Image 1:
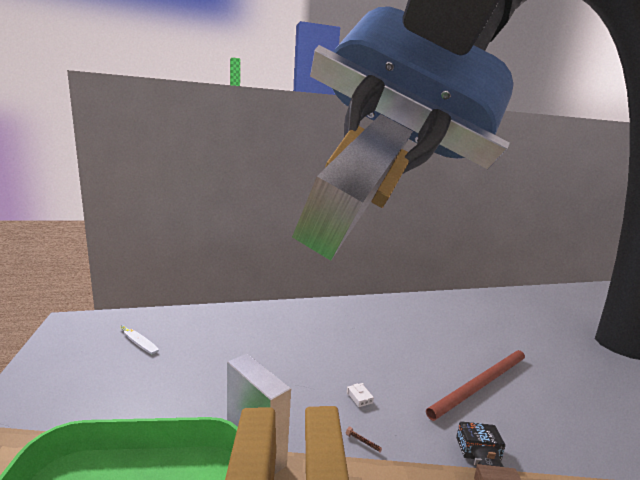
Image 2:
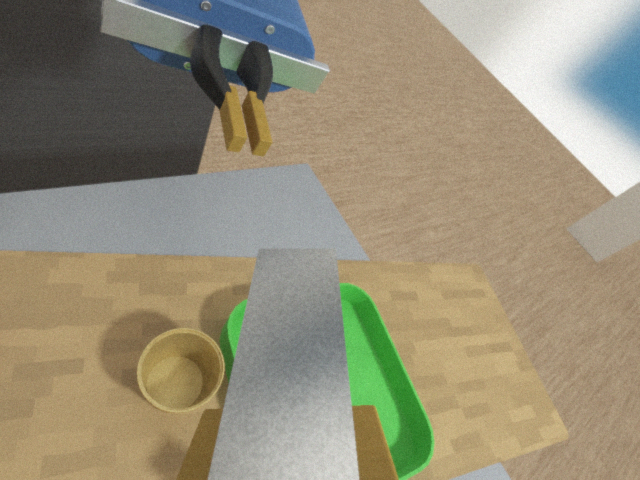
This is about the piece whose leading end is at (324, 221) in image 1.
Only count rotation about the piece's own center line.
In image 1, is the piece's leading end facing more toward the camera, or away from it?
toward
